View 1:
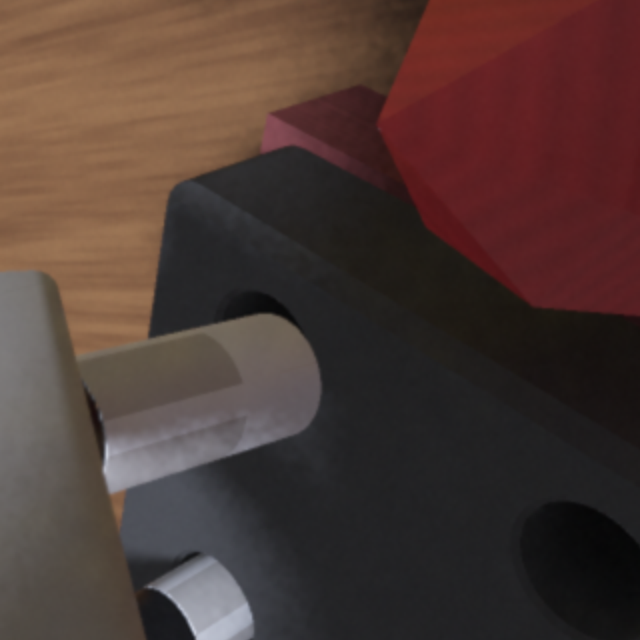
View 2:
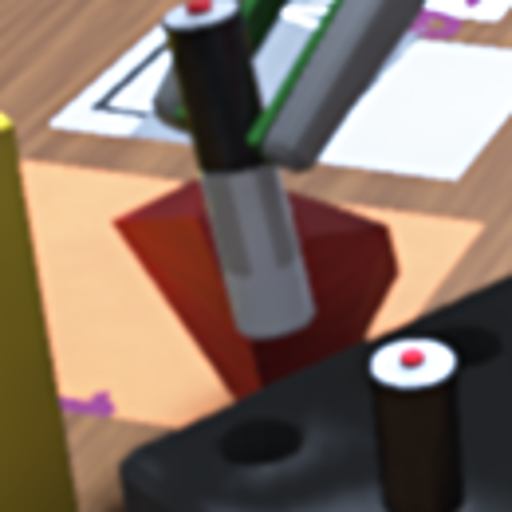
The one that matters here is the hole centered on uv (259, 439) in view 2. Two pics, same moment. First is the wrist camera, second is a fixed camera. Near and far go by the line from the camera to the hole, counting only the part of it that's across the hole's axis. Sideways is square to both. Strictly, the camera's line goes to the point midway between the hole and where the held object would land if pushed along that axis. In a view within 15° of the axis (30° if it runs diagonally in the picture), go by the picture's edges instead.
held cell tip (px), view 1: (275, 374)
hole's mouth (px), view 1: (261, 350)
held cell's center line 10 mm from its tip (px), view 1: (192, 396)
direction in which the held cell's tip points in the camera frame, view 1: [0.78, -0.08, 0.62]
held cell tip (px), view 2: (276, 321)
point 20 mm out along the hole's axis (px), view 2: (244, 310)
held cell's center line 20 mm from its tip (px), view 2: (242, 185)
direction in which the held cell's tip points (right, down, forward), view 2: [0.17, 0.86, 0.48]
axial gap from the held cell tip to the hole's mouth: 10.8 mm
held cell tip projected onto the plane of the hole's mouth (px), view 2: (283, 389)
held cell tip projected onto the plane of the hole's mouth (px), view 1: (356, 334)

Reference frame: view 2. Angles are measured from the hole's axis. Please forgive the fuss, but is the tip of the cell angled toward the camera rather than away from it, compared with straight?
Yes

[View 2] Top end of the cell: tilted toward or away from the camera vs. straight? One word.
away

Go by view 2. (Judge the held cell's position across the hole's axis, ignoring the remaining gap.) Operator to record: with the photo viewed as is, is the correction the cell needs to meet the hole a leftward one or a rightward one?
Leftward

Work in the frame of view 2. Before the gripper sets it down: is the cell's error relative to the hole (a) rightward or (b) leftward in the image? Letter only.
a

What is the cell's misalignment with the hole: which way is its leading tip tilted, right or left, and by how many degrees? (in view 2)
Right, 6.8 degrees

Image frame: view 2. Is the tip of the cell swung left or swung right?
It's swung right.

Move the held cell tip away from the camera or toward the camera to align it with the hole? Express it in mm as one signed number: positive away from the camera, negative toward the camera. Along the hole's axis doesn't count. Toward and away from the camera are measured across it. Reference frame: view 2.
-12.2

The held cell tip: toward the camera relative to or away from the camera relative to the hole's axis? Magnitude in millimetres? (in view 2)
12.2 mm away

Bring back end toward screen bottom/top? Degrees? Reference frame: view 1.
Toward screen bottom, 7.5°

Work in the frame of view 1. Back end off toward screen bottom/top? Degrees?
Toward screen top, 7.5°
